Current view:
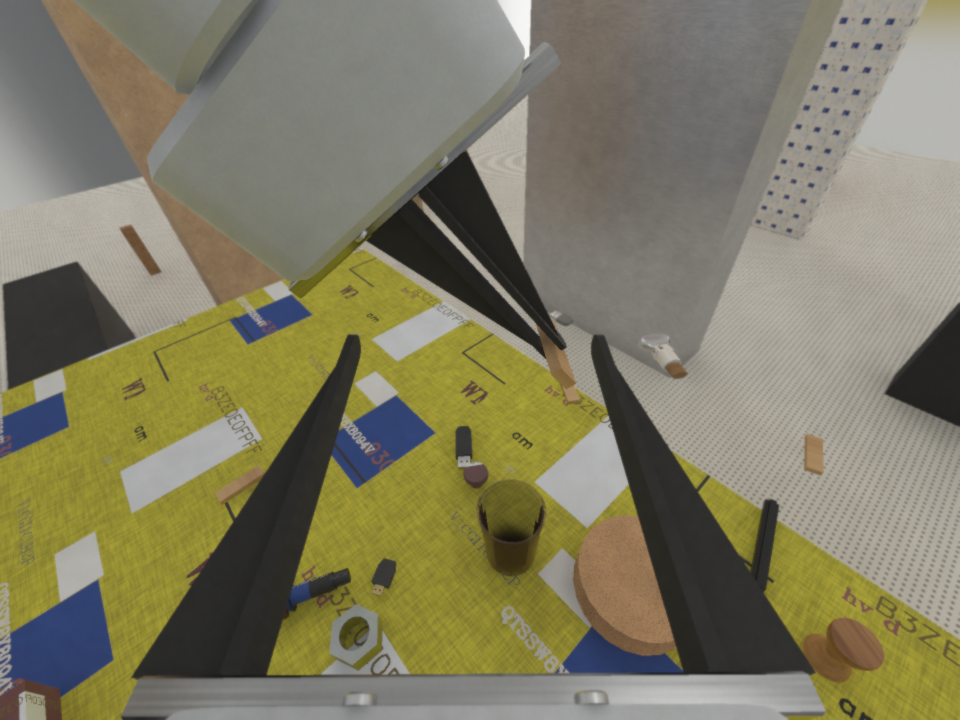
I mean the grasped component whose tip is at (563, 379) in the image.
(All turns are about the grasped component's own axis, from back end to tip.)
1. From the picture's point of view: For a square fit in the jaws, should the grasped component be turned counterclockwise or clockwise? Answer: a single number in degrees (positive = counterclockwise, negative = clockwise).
0
